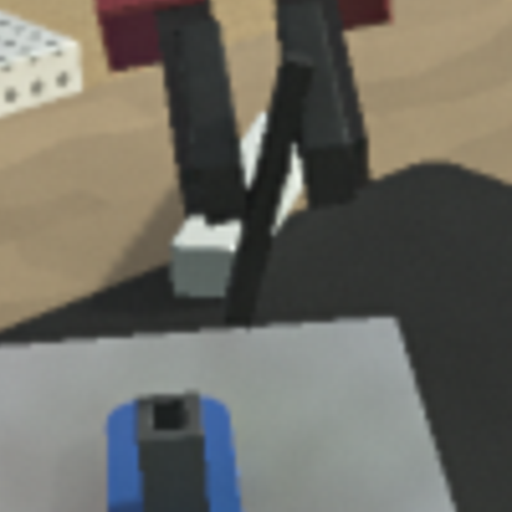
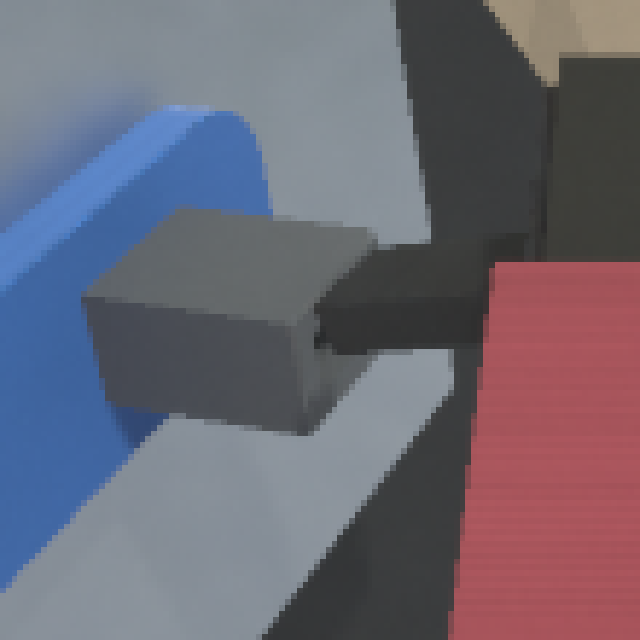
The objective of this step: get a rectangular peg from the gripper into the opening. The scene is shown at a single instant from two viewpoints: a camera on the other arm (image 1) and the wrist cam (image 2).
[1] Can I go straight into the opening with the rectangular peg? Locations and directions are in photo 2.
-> No. Tilt the rectangular peg's rear end 9 degrees toward the bottom of the picture and 15 degrees further from the camera, pivoting on its tip. Shift the rectangular peg 2.8 mm toward the bottom of the picture and 19.5 mm further from the camera. Then slide it straight in.

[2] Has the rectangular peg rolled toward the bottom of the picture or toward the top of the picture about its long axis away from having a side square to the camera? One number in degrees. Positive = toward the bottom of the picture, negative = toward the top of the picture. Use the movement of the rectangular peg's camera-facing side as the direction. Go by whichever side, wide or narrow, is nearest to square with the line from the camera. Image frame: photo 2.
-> 29
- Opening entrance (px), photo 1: (168, 415)
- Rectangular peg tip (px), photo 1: (236, 318)
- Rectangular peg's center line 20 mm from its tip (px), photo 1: (260, 214)
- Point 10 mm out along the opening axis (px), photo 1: (164, 366)
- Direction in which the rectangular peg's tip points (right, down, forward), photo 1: [-0.22, 0.86, 0.47]
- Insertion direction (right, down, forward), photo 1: [0.05, 0.80, 0.60]
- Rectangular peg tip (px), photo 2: (357, 300)
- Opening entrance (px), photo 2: (346, 331)
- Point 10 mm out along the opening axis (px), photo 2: (442, 344)
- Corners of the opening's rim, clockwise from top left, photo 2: (368, 272), (378, 328), (323, 392), (312, 334)
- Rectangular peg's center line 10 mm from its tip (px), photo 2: (449, 292)
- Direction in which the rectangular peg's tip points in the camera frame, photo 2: [-0.81, 0.16, 0.56]
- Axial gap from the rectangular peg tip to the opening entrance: 11.3 mm
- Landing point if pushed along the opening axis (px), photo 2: (240, 284)
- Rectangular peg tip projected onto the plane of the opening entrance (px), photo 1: (238, 372)
